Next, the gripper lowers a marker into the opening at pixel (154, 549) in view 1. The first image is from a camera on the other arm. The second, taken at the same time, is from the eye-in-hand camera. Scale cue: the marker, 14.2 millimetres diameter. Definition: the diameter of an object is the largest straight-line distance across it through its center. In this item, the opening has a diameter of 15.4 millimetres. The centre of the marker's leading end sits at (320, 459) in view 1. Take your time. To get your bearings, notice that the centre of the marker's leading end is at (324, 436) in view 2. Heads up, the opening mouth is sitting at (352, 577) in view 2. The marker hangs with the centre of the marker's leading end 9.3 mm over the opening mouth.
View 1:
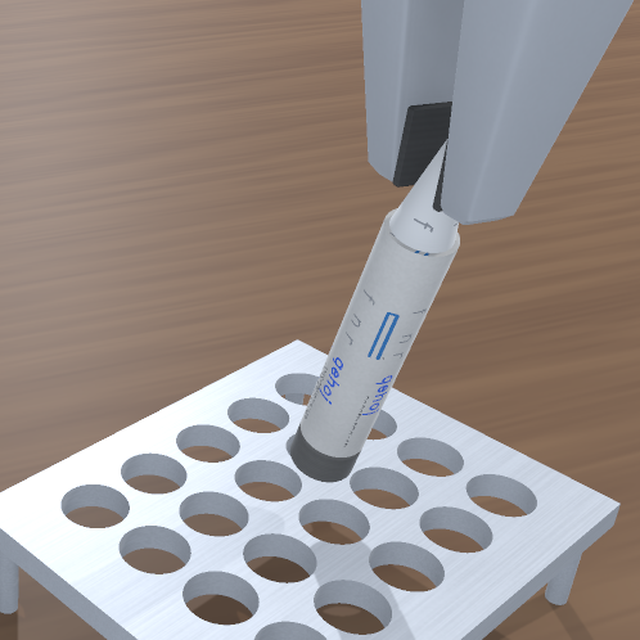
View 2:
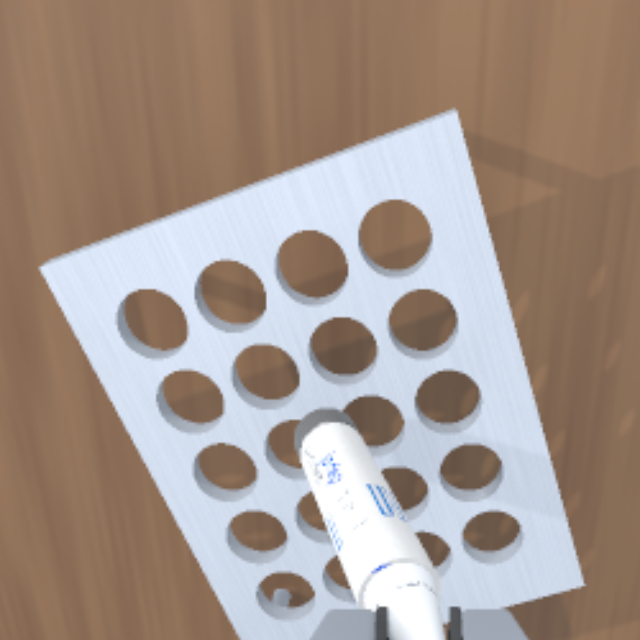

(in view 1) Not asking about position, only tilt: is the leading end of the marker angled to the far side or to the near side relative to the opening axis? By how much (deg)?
far side, 12°
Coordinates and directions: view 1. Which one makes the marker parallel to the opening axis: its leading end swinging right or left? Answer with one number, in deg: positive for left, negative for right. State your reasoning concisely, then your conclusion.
Leading end at (320, 459)
50 mm back along its center line: (391, 299)
If it were straight, that would be at (352, 262)
The difference has a component of 39.7 px right
At about 5.19 px/mm, that's 39.7 / 5.19 = 7.6 mm
Its back end leans asin(7.6 / 50) = 9° that way, so its leading end points left
Answer: -9
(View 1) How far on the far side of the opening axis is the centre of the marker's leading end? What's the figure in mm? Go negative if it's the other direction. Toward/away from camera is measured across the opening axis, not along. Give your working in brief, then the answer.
View 1: leading end at (320, 459), opening at (154, 549)
View 2: leading end at (324, 436), opening at (352, 577)
Let g be the gap along the axis, d the offset away from view 1's camera, and s the offset to the right in view 1
s ≈ 32.7 mm
In view 1 it looks 23.6 mm out along the axis: 0.76 g + 0.65 d - 0.05 s = 23.6
In view 2 it looks -9.5 mm across the axis (right is positive): -0.88 d + 0.47 s = -9.5
Solving: g = 9.0 mm, d = 28.3 mm
Answer: 28.3
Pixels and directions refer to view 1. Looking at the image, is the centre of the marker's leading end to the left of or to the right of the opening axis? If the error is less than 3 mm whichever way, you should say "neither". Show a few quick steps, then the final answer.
Leading end at (320, 459), opening at (154, 549)
Gap along the axis ≈ 9.3 mm
Pushed straight in, it lands at (314, 492)
Its miss has a component of 151.2 px right
Scale that way ≈ 4.62 px/mm
Offset = 151.2 / 4.62 = 32.7 mm
Answer: right
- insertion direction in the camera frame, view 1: [-0.01, 0.87, 0.48]
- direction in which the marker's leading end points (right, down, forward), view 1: [-0.11, 0.73, 0.68]
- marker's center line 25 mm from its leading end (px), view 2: (347, 484)
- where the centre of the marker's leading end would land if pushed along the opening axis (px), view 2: (328, 420)
